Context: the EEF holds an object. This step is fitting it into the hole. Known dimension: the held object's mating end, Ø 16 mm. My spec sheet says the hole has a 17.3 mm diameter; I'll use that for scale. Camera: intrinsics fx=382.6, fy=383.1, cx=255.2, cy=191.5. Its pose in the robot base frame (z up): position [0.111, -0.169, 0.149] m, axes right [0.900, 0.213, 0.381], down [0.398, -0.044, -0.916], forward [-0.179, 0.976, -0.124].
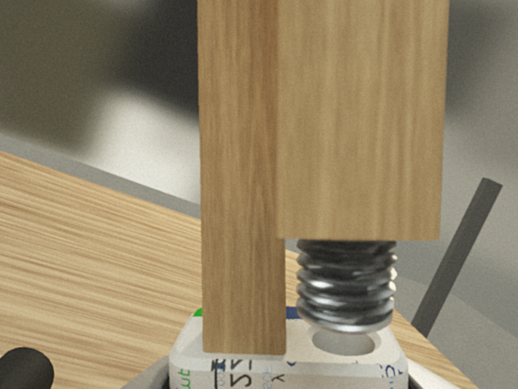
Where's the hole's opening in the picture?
(343, 336)
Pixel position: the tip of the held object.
(343, 313)
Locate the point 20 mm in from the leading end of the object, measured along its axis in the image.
(346, 192)
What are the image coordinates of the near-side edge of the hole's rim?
(342, 352)
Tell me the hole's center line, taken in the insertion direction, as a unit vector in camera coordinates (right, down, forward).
[0.01, 0.99, 0.12]
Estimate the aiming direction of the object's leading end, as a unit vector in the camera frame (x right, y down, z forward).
[0.01, 0.99, 0.12]
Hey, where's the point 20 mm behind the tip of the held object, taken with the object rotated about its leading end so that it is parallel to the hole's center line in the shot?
(345, 192)
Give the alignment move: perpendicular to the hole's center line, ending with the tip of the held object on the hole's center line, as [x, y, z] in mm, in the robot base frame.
[-0.6, 42.1, 3.4]
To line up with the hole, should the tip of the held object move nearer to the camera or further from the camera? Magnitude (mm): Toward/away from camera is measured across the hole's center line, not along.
further, 42 mm
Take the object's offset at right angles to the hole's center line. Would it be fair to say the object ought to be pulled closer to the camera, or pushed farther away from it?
pushed
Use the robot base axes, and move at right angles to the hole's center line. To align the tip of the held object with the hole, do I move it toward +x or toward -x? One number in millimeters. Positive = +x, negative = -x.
-1
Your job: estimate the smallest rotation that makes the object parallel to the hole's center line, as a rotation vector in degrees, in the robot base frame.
[0, 0, 0]
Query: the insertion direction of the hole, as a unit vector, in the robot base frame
[0.38, 0.08, -0.92]
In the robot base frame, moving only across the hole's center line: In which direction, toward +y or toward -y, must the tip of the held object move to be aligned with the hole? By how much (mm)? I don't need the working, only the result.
+y, 42 mm
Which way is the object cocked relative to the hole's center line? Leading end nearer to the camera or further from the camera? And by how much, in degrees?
0°
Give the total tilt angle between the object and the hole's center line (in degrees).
0°
